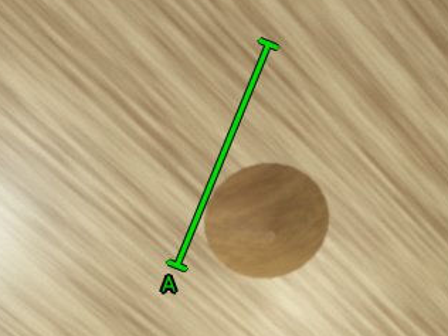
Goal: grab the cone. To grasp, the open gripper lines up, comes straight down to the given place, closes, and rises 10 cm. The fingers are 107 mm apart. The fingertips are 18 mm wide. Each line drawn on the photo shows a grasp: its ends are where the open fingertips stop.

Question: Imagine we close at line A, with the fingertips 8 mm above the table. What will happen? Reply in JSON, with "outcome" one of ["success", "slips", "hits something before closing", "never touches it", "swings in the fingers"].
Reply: {"outcome": "never touches it"}
